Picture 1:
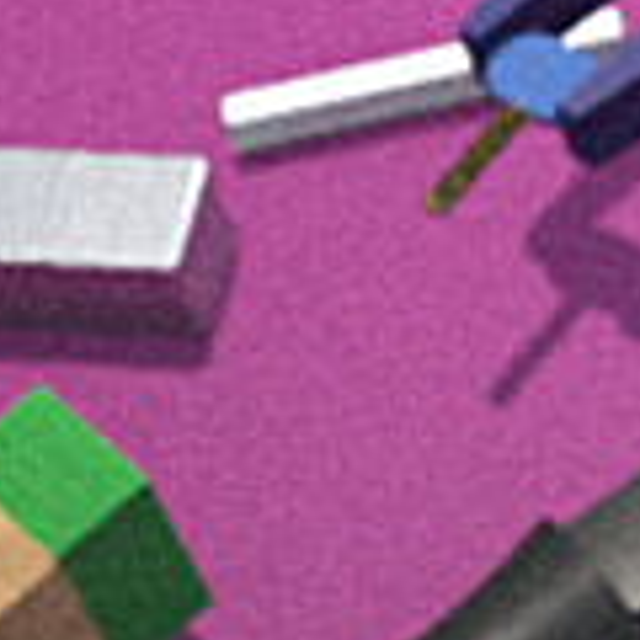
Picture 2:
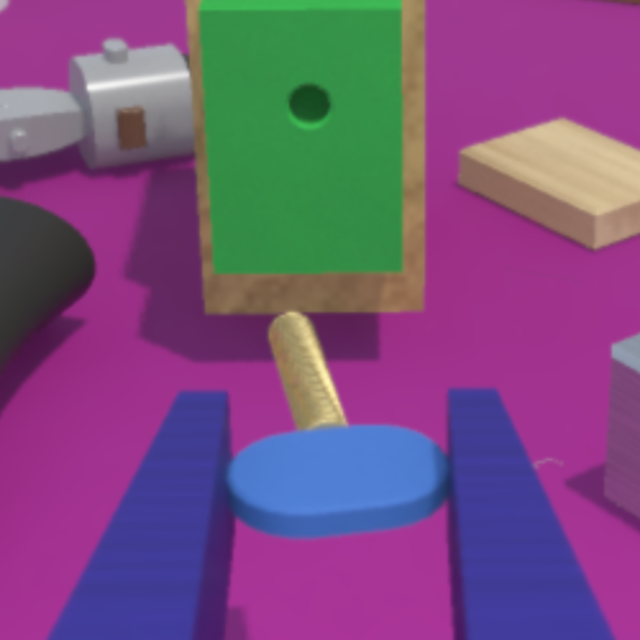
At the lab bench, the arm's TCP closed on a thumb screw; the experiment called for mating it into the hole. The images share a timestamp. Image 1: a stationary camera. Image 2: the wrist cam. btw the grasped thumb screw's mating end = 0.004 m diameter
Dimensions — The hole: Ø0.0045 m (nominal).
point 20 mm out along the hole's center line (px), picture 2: (304, 177)
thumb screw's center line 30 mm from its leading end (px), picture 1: (570, 51)
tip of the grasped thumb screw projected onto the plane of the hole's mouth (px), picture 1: (116, 473)
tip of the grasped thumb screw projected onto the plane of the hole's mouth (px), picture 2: (307, 106)
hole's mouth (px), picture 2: (309, 106)
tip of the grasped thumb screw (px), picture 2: (290, 332)
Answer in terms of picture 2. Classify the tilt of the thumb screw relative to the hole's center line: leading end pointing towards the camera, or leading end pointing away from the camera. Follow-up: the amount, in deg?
away, 1.1°
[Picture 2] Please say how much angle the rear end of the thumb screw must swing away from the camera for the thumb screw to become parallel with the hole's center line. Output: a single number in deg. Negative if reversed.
1.1
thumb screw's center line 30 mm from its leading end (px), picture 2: (351, 518)
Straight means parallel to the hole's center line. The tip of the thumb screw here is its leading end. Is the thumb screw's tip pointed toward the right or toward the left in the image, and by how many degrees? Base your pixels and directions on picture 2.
Toward the left, 10.4°
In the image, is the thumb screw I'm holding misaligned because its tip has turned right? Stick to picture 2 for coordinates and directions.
No
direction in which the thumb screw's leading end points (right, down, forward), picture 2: [-0.19, -0.48, 0.86]
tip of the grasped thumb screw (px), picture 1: (432, 209)
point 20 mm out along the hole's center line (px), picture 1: (235, 372)
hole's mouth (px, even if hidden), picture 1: (115, 472)
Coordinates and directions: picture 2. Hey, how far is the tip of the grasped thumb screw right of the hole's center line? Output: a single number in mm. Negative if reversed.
-0.2
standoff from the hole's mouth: 53.9 mm
